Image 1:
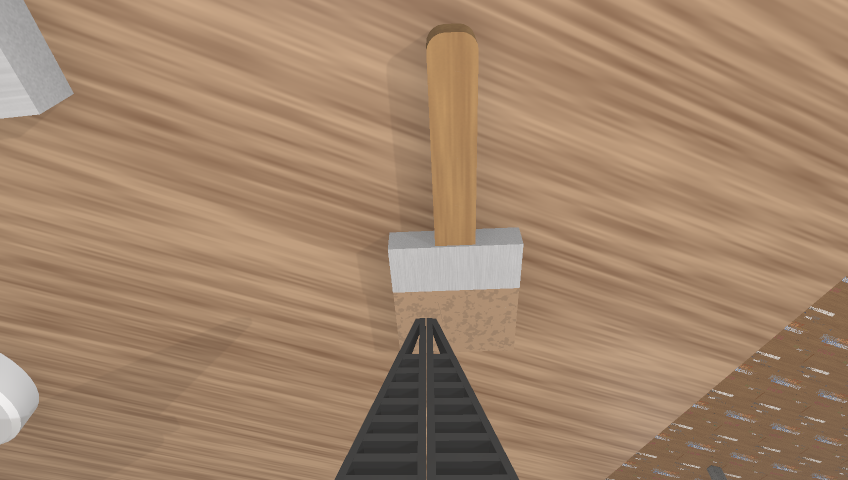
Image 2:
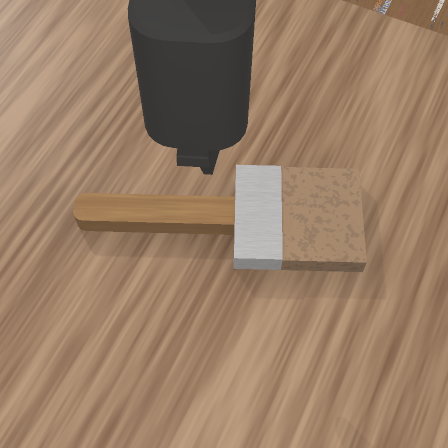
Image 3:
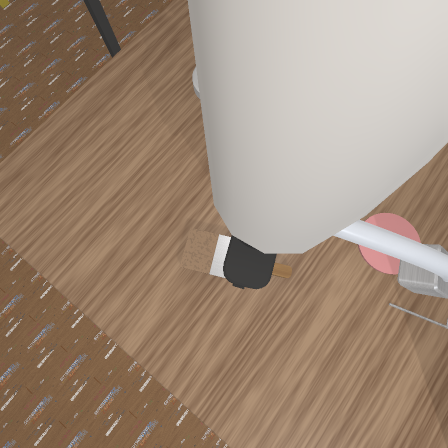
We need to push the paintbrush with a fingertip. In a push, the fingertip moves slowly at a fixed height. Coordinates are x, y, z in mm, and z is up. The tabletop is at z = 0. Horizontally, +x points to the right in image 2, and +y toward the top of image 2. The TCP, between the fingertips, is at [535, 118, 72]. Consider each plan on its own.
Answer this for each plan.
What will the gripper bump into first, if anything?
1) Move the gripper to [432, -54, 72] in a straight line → Nothing
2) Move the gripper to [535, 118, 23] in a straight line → Nothing
